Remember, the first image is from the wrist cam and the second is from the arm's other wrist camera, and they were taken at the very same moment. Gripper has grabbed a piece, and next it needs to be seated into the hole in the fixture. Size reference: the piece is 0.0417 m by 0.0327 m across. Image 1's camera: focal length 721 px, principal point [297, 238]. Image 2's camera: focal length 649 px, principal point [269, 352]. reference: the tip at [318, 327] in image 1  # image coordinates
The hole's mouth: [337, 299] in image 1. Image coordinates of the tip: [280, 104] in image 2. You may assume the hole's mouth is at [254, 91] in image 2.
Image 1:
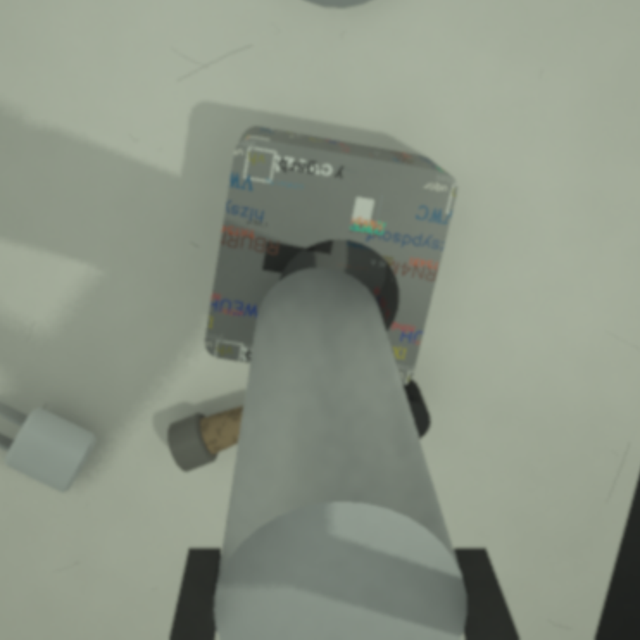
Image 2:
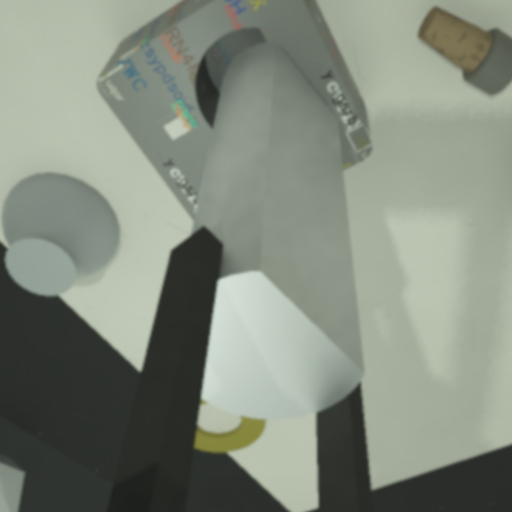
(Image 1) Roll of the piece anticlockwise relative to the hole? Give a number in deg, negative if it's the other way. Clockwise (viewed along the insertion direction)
+10
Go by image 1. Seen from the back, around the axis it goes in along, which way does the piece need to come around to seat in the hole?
Clockwise
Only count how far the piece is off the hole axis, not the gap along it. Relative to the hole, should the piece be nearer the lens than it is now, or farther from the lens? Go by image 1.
Nearer
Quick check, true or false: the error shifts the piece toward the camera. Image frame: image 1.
False
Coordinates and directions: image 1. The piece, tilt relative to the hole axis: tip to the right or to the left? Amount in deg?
1° right
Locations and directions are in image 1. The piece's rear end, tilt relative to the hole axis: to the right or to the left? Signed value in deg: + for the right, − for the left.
-1
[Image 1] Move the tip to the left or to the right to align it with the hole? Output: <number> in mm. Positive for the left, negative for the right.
-7.7
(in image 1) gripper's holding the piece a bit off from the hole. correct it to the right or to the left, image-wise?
to the right
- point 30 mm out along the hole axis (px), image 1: [344, 332]
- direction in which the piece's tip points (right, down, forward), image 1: [0.00, -0.26, 0.97]
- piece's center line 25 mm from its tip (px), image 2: [279, 136]
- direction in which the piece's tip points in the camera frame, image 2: [0.03, -0.69, 0.73]
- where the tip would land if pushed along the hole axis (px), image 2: [281, 94]
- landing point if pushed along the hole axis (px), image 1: [317, 317]
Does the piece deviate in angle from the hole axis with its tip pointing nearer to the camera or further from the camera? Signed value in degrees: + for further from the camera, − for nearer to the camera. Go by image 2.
-1
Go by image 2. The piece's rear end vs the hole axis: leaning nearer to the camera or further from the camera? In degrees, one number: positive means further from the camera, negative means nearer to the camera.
+1
